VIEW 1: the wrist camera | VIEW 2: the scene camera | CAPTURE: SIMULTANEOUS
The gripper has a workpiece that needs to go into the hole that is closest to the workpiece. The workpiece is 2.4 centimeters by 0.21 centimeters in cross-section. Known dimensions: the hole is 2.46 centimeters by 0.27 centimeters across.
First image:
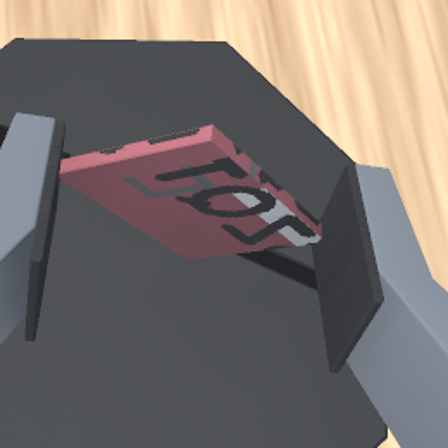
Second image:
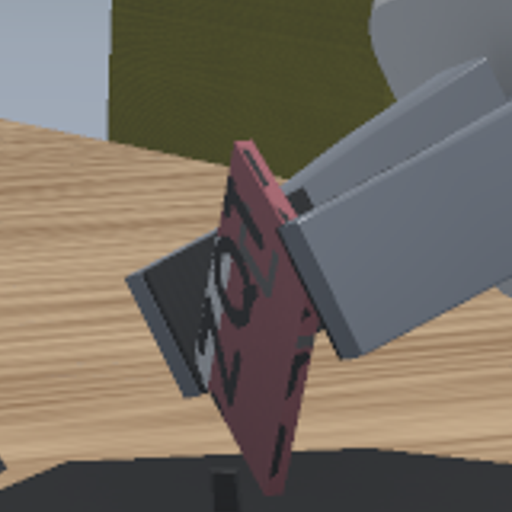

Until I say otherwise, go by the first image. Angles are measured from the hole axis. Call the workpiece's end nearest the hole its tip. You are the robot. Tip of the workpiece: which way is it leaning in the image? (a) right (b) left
a

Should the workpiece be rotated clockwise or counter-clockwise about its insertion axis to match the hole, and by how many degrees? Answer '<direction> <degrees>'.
clockwise 22

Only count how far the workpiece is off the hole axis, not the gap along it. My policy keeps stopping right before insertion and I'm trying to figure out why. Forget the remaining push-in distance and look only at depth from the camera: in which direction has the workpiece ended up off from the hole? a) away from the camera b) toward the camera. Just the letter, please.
b

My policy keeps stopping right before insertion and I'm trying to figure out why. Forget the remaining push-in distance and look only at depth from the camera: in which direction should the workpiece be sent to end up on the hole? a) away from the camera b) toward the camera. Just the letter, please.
a

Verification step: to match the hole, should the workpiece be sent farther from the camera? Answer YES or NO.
YES

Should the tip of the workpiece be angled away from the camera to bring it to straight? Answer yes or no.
yes
